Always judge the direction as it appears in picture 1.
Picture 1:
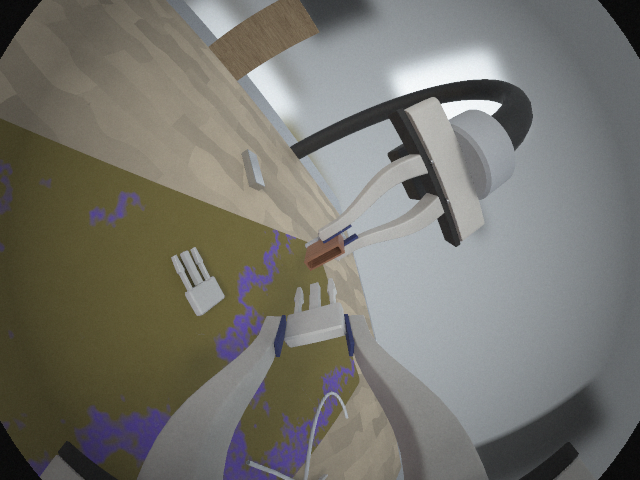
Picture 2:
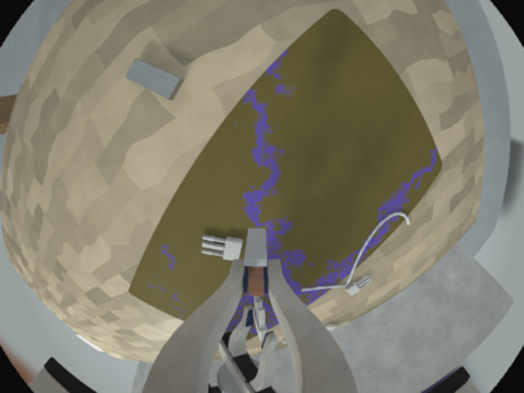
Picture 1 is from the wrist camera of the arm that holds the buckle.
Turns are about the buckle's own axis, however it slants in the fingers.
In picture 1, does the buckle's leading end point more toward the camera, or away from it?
Away
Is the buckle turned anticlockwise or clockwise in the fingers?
Anticlockwise
